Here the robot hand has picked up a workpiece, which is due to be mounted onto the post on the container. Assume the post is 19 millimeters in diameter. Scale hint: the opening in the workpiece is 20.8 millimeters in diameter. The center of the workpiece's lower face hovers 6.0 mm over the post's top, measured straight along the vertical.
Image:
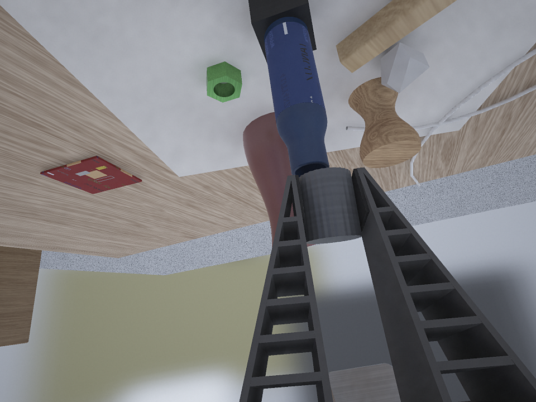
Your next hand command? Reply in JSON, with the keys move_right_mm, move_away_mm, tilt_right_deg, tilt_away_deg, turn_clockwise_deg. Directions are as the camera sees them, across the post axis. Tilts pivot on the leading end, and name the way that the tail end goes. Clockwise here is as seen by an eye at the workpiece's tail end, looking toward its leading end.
{"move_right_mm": -5.7, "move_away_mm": 3.2, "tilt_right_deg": 2, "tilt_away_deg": -5, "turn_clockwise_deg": 0}
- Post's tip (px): (310, 170)
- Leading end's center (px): (323, 177)
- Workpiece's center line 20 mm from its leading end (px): (329, 218)
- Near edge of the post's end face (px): (308, 162)
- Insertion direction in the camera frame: [-0.11, -0.93, 0.34]
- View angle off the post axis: 66 degrees
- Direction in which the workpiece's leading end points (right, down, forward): [-0.09, -0.96, 0.26]
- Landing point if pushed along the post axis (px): (321, 165)
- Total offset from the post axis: 6.6 mm
